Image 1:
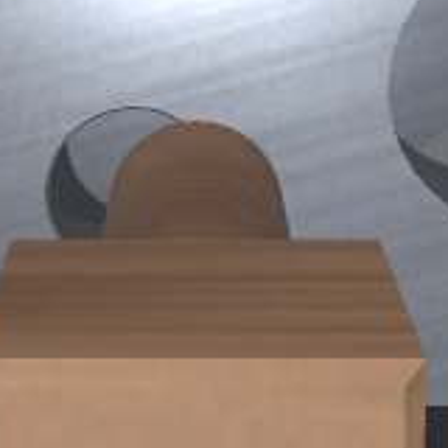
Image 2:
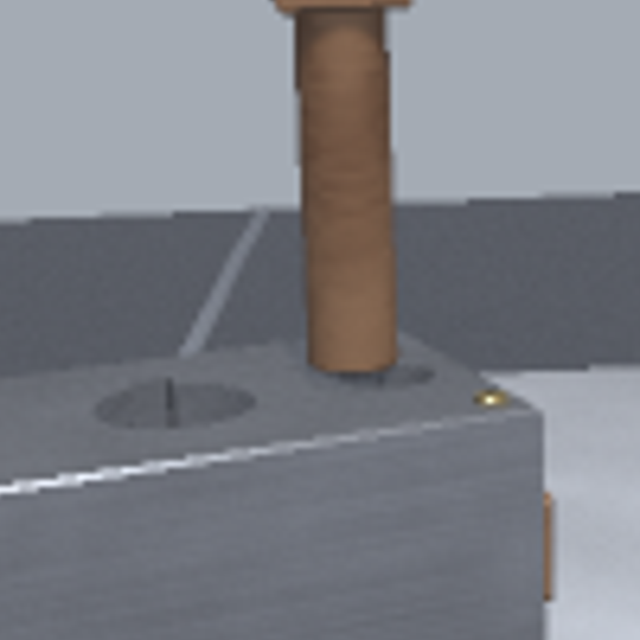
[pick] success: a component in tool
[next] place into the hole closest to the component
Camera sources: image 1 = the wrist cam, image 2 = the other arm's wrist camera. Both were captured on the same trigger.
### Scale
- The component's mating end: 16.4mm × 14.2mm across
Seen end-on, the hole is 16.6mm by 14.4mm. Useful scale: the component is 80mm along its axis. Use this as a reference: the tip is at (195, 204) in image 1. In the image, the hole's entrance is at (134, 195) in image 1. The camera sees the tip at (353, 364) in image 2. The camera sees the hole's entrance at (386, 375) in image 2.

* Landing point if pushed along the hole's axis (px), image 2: (354, 377)
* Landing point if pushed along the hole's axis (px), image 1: (195, 198)

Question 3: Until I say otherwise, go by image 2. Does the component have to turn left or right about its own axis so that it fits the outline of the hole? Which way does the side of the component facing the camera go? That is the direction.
Right
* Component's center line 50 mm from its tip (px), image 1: (195, 383)
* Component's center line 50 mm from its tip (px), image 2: (341, 41)
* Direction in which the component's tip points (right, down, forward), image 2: [0.03, 0.97, 0.24]
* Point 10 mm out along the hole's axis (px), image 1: (130, 221)
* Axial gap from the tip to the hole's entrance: 2.1 mm
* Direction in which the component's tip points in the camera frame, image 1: [0.00, -0.22, 0.98]

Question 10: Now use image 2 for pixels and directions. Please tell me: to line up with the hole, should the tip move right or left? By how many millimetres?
Right, 5.1 mm
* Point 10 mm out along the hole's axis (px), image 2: (384, 313)

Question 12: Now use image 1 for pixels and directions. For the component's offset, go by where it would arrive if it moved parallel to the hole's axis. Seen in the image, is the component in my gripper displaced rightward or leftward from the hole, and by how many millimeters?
Rightward, 5.1 mm
